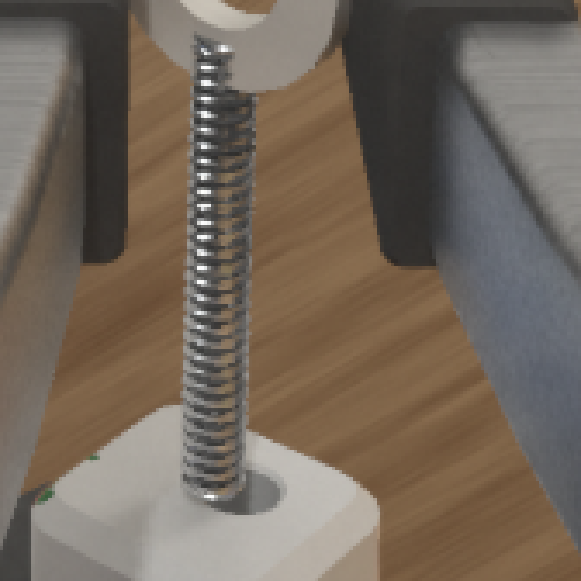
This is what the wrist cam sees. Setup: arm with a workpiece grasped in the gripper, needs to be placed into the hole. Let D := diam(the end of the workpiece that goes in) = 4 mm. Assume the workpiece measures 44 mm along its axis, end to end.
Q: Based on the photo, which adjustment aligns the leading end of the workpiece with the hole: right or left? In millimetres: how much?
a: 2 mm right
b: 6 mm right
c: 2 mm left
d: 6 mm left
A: a
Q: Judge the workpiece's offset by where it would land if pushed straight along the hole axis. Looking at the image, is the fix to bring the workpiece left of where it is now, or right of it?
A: The fix is to bring it right.
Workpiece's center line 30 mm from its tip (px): x=225, y=32
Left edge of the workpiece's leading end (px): x=180, y=480
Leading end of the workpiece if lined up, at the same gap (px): x=240, y=474
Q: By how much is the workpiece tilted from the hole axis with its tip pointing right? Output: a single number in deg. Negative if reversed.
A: -1
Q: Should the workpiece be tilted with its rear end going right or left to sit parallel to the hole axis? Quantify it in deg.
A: Left, 1°
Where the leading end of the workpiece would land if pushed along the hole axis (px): x=211, y=495
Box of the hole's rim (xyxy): [200, 463, 280, 511]
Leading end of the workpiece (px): x=212, y=482
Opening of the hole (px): x=240, y=487
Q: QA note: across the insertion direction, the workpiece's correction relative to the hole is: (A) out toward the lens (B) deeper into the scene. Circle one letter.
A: B
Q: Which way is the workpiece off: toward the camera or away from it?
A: Toward the camera, 1 mm.
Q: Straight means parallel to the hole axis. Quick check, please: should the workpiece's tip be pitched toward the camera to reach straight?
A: Yes
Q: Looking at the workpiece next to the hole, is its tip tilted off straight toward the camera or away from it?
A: Its tip is tilted off away from the camera.
